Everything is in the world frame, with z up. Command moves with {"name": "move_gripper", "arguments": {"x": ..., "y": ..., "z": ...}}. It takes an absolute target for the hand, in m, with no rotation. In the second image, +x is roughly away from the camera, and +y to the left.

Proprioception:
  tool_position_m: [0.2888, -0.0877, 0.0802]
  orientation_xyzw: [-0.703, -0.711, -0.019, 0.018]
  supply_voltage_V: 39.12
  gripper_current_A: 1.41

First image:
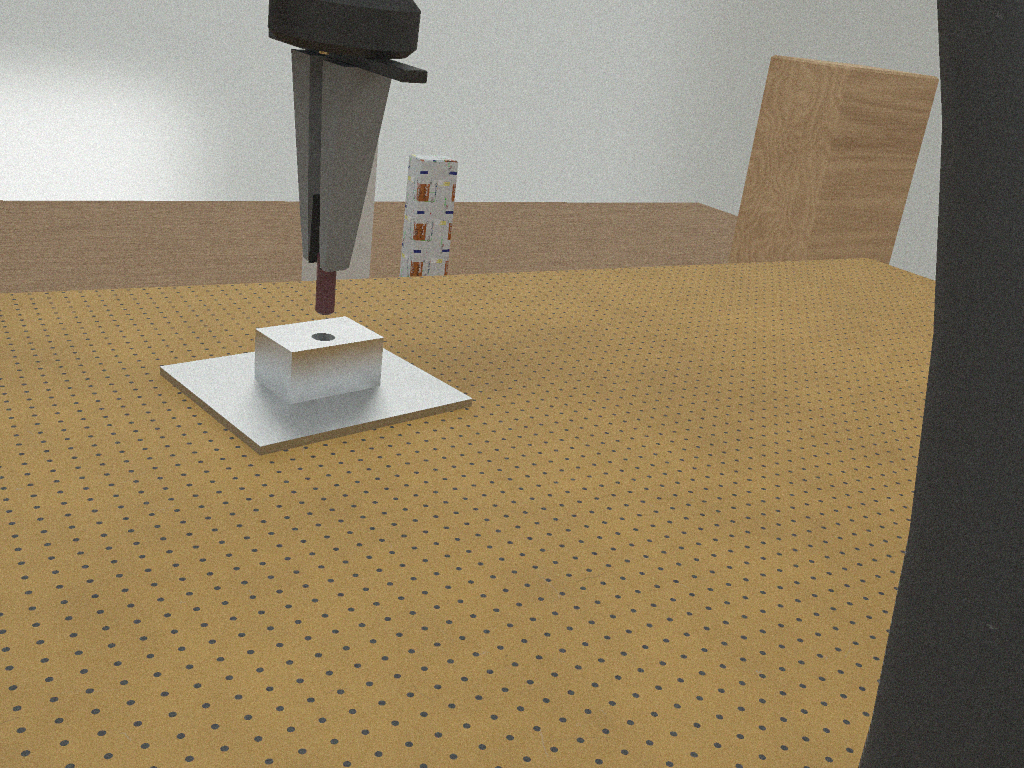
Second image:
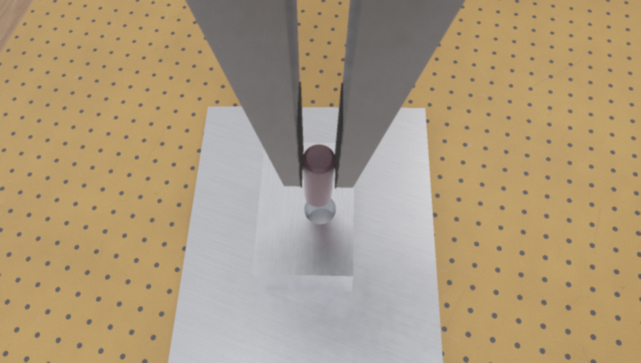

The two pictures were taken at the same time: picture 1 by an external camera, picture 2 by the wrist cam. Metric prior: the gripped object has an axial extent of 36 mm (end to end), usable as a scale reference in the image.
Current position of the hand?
[0.2888, -0.0877, 0.0802]
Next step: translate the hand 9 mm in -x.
{"name": "move_gripper", "arguments": {"x": 0.2798, "y": -0.0877, "z": 0.0802}}
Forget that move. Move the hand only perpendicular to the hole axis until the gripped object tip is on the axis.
{"name": "move_gripper", "arguments": {"x": 0.2886, "y": -0.0879, "z": 0.0802}}
